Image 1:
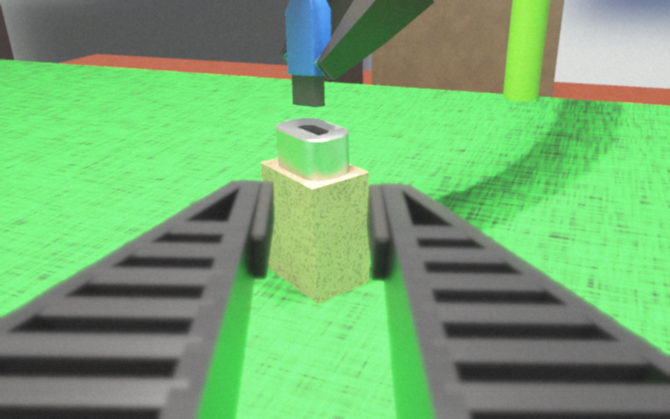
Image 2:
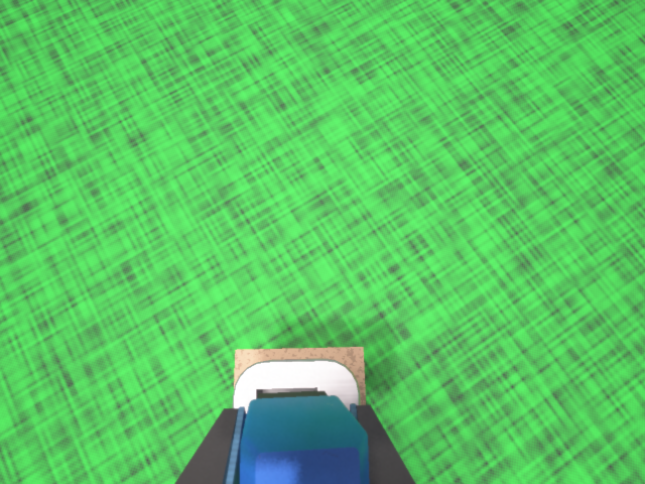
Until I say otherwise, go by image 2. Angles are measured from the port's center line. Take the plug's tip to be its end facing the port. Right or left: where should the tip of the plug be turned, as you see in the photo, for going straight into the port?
right

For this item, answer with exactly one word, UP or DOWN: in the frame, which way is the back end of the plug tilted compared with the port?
DOWN

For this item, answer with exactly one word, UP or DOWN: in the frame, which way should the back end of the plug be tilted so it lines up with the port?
UP

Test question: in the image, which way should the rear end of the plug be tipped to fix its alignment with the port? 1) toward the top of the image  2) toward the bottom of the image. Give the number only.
1

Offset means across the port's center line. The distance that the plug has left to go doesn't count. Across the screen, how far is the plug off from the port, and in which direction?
2.5 mm to the right

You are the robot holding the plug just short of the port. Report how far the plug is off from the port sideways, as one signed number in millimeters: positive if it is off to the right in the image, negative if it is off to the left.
+2.5 mm

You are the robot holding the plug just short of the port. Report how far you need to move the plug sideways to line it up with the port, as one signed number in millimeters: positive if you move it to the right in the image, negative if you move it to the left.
-2.5 mm
